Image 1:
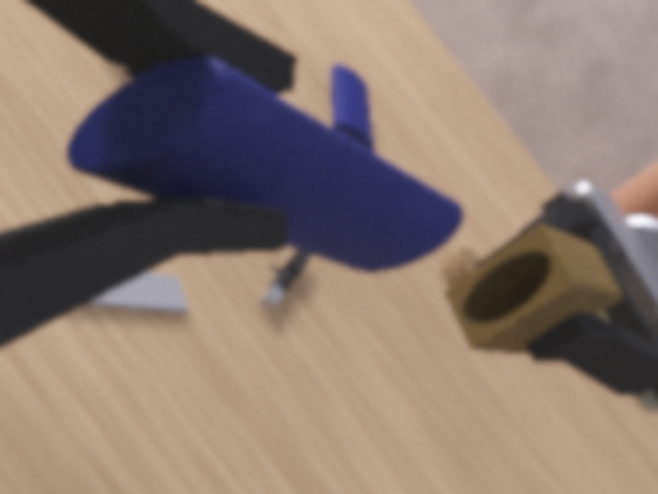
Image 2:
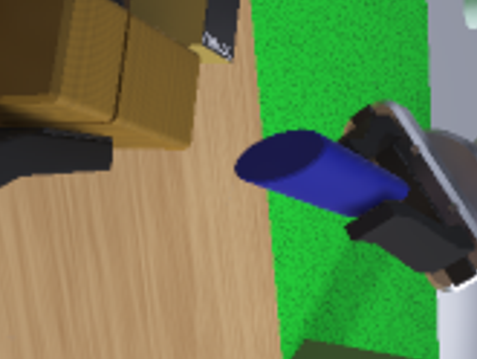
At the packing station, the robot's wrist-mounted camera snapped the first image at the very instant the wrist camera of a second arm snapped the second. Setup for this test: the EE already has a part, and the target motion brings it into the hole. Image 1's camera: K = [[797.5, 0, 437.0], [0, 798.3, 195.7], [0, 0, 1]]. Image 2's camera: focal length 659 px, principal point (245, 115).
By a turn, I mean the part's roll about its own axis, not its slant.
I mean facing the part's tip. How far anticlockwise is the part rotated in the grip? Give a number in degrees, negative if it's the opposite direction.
-18

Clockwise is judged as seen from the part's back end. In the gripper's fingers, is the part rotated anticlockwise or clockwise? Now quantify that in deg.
anticlockwise, 18°

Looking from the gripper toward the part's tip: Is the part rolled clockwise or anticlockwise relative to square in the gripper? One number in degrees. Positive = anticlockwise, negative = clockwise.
18

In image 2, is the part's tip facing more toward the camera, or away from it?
toward

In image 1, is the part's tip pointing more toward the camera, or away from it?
away
